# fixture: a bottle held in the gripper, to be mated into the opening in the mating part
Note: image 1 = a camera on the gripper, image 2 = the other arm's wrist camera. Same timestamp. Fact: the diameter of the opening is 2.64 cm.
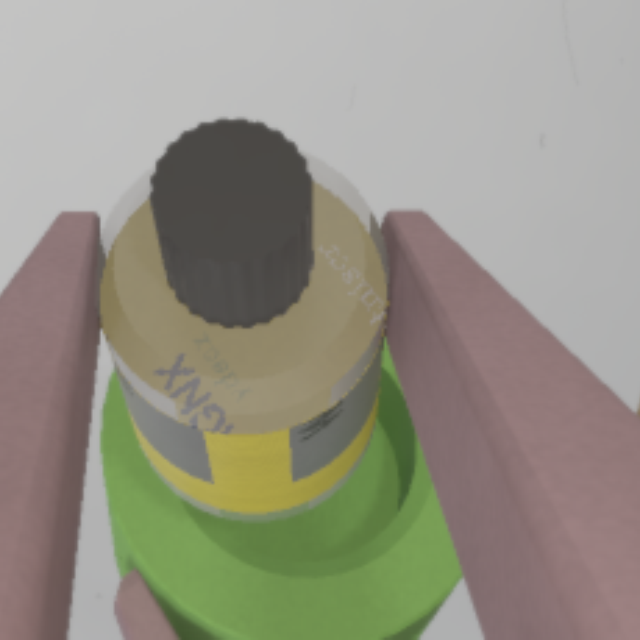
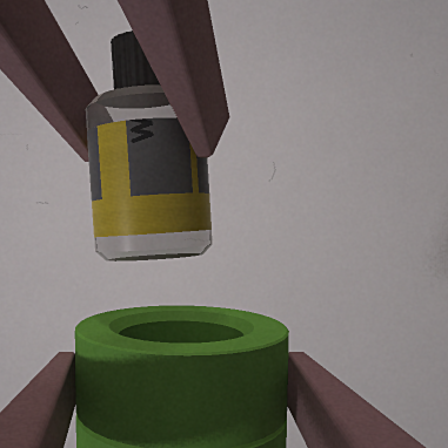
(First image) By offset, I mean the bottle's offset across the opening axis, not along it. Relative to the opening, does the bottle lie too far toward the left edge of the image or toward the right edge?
It lies too far toward the left edge.

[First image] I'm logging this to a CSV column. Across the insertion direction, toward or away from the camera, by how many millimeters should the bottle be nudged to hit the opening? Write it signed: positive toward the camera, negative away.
-2.7

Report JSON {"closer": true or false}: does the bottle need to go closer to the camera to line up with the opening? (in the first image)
{"closer": false}

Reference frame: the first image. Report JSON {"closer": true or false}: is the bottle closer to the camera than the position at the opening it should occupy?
{"closer": true}

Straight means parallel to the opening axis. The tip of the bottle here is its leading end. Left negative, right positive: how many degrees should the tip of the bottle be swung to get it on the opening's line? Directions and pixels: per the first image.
-4.9°

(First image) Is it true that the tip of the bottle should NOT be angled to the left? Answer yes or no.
no
